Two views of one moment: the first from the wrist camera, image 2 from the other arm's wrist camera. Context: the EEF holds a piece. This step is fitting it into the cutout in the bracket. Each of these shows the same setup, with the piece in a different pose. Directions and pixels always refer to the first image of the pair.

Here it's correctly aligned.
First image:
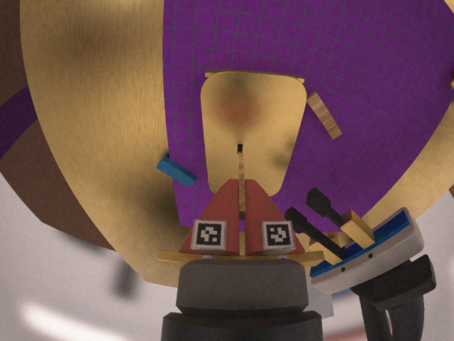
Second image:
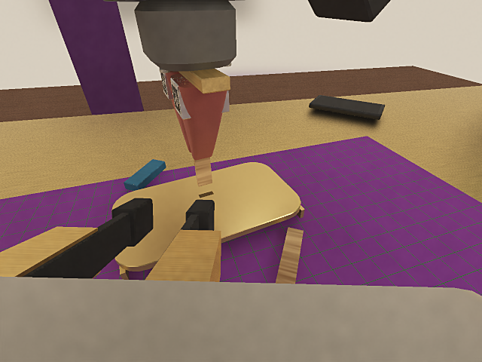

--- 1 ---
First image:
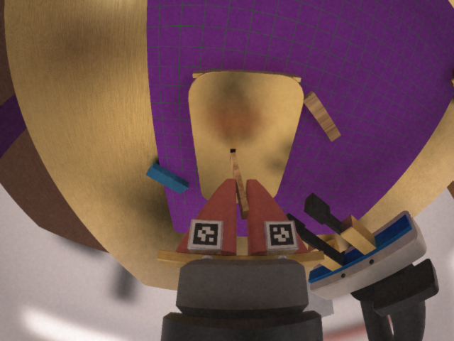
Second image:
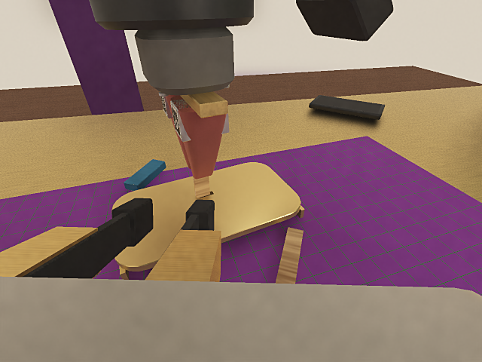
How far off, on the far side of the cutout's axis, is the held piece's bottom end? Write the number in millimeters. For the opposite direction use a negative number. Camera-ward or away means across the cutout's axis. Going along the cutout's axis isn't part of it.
+2.8
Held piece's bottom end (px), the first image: [232, 157]

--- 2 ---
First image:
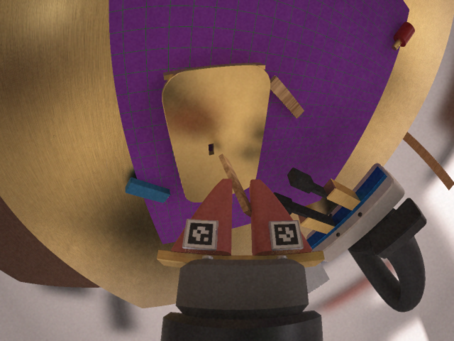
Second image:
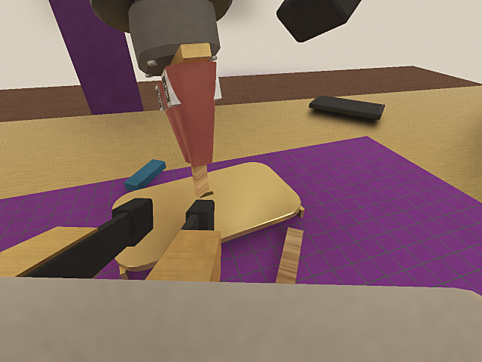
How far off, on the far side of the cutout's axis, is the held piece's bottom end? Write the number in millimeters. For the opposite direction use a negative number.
+6.5
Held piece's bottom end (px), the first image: [223, 158]

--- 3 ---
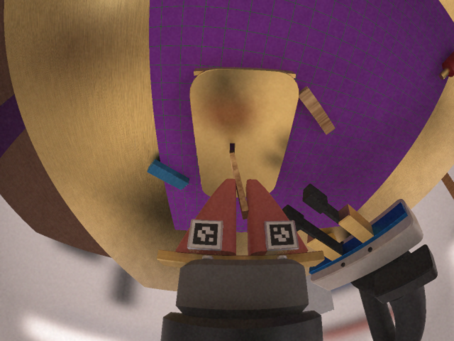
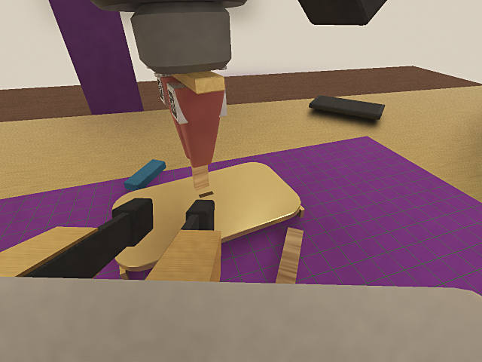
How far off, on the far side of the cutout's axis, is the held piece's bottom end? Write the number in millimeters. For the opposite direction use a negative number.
+2.7
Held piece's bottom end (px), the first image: [232, 157]

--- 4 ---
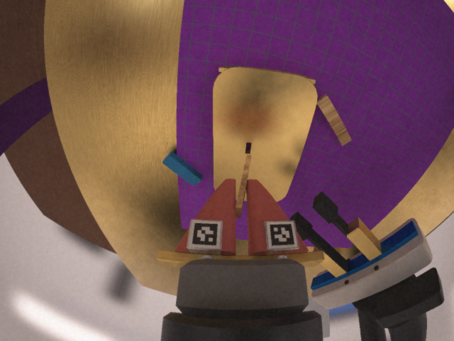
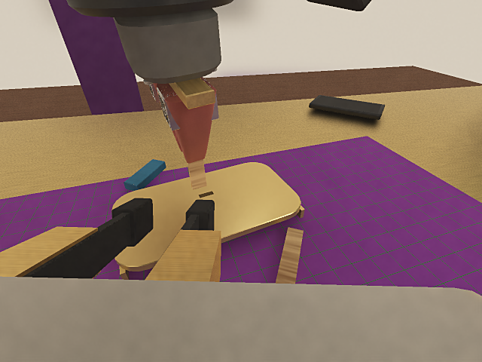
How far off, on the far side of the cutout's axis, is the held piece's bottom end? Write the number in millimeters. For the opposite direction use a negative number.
+4.8
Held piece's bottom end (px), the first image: [248, 160]

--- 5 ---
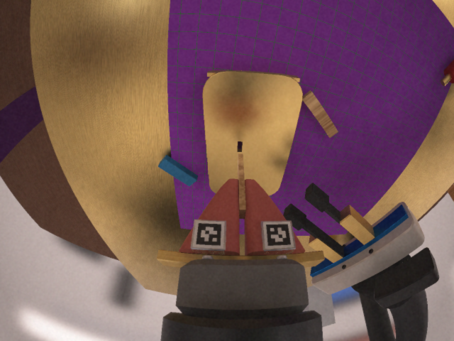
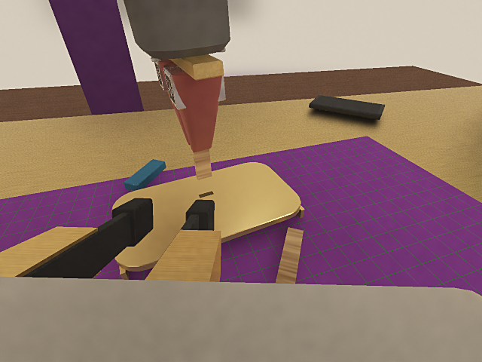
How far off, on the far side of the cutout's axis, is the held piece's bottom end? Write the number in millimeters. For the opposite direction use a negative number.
-0.1
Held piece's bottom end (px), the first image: [240, 158]
